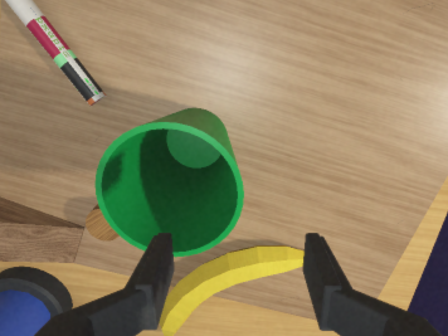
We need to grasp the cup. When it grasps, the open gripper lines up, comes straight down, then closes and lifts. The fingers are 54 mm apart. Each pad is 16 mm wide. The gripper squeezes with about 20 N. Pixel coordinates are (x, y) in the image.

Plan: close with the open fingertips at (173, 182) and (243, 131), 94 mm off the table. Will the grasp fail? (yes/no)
no
